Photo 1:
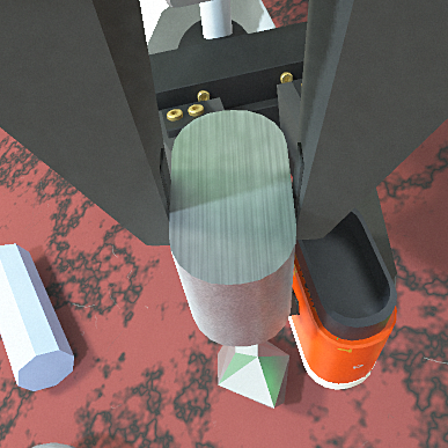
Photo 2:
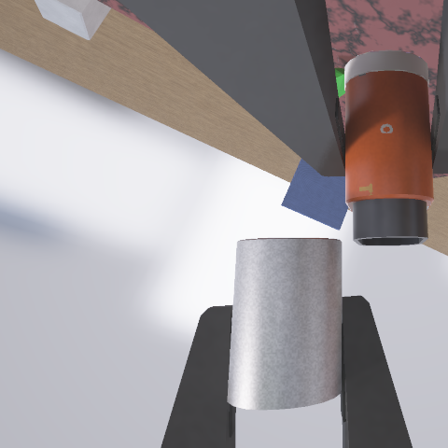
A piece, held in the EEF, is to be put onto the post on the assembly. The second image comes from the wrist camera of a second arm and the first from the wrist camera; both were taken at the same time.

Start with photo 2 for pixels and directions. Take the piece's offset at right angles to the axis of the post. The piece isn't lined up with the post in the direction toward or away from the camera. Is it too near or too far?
Too near
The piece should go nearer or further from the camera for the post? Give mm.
Further, 2.1 mm.
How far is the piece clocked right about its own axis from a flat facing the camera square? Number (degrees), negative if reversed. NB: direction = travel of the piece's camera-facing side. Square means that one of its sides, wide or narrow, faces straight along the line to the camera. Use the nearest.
-1
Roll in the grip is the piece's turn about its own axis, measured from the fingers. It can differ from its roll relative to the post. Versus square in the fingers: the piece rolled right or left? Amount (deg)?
0°
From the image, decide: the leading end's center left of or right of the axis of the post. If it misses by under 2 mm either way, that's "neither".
left
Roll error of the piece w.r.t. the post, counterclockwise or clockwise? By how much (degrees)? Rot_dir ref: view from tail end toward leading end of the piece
clockwise, 12°
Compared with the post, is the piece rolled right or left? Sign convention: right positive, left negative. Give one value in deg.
12
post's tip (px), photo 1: [343, 258]
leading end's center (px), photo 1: [239, 265]
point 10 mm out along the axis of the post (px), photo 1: [348, 237]
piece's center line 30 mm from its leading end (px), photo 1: [231, 193]
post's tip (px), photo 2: [390, 242]
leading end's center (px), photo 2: [291, 243]
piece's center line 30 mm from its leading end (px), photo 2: [287, 373]
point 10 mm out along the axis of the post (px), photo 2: [391, 281]
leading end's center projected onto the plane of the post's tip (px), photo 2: [291, 243]
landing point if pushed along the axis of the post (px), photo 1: [239, 266]
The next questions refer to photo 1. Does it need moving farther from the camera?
Yes.
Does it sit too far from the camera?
No.
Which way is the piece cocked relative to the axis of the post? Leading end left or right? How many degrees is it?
0°
